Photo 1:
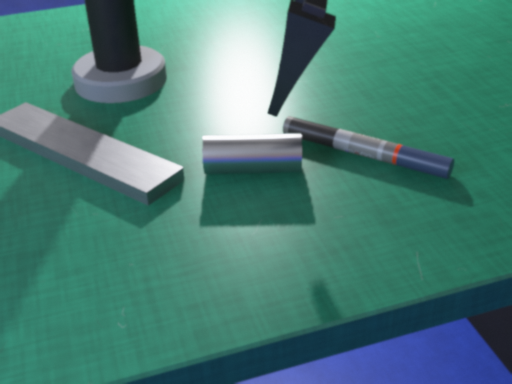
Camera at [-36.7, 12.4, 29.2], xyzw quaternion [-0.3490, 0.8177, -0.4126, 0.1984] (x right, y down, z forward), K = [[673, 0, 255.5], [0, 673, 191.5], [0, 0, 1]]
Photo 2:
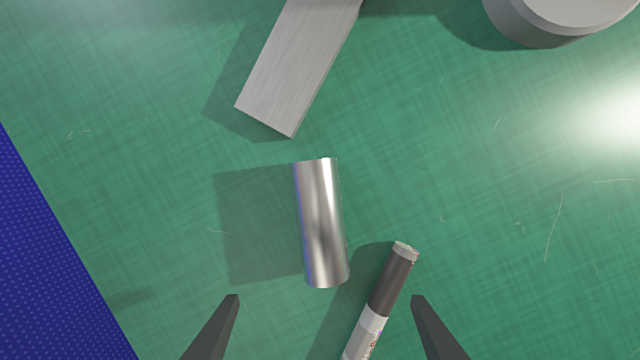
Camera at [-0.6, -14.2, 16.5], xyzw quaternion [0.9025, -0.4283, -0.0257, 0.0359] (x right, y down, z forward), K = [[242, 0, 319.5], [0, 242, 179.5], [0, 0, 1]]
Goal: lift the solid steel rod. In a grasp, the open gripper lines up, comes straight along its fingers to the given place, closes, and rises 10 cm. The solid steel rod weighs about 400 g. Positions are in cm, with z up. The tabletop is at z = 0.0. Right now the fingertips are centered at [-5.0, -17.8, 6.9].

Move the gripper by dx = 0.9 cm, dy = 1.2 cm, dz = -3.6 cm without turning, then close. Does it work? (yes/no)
no

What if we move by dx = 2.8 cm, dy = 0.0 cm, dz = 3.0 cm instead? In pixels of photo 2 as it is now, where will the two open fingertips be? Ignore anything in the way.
[262, 287] and [516, 287]

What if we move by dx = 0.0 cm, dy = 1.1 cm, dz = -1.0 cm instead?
[228, 271] and [384, 272]

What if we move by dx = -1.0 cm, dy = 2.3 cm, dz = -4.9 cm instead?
[227, 242] and [343, 242]
